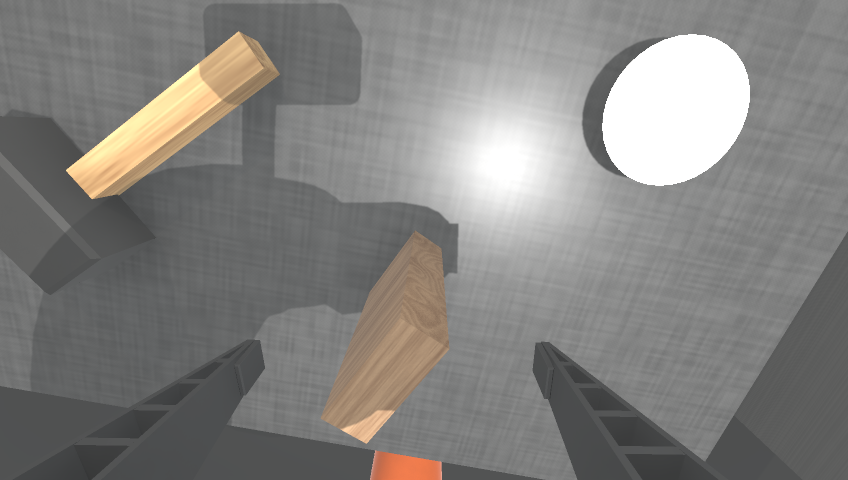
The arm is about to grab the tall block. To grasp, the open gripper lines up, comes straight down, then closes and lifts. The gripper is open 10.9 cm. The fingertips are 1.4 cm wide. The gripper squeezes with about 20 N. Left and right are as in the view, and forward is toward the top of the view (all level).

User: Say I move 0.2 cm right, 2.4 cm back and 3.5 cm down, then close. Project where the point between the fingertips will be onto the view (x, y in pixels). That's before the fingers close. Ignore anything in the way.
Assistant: [408, 351]

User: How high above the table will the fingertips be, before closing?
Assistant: 8.6 cm

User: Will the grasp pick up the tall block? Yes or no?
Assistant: Yes

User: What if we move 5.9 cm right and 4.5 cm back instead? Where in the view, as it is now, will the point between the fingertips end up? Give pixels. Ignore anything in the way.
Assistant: [532, 444]

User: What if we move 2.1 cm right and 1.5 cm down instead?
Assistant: [447, 334]

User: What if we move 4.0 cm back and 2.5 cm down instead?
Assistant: [403, 390]

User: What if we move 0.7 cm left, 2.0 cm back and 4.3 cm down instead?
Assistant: [394, 335]

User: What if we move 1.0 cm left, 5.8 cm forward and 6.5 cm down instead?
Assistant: [388, 186]

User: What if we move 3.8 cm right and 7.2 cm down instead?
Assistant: [471, 280]

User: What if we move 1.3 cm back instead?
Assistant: [397, 382]

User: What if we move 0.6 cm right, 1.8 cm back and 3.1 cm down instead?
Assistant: [416, 346]
